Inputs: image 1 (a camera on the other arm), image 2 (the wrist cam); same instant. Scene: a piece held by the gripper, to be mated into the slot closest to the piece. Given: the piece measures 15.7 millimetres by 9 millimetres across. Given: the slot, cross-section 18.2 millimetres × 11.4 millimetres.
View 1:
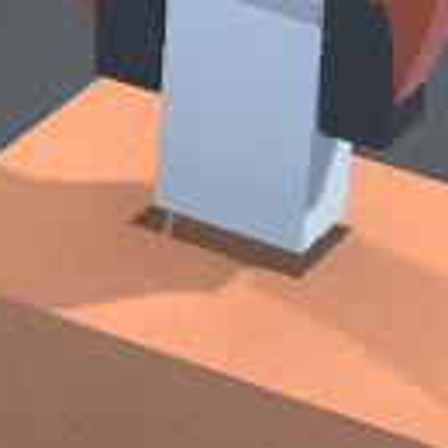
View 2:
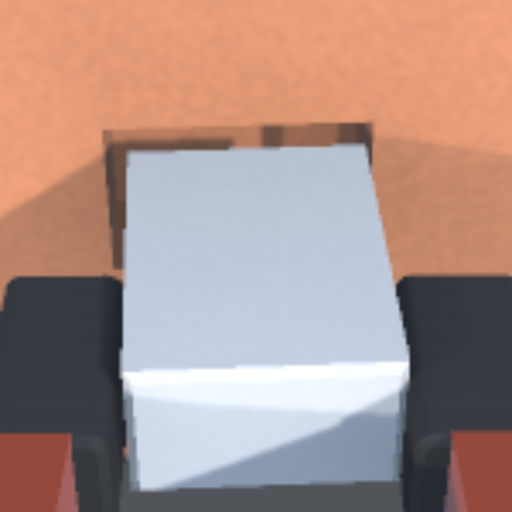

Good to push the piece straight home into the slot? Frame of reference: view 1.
Yes. It's lined up and straight, so slide it straight in.
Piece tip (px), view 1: (248, 214)
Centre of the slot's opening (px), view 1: (240, 226)
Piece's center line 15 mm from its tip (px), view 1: (260, 74)
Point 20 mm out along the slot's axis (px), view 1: (255, 37)
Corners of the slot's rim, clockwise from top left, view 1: (127, 223), (186, 175), (353, 228), (298, 279)
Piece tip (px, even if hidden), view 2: (246, 201)
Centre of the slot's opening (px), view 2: (239, 198)
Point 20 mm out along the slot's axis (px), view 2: (251, 383)
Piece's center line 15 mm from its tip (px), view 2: (258, 337)
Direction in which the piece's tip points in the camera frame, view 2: [-0.04, -0.66, 0.75]
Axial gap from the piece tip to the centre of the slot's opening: 1 mm
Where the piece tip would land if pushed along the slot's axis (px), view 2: (246, 192)
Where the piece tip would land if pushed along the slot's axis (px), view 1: (247, 225)

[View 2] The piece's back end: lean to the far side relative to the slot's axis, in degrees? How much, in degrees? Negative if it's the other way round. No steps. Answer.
0
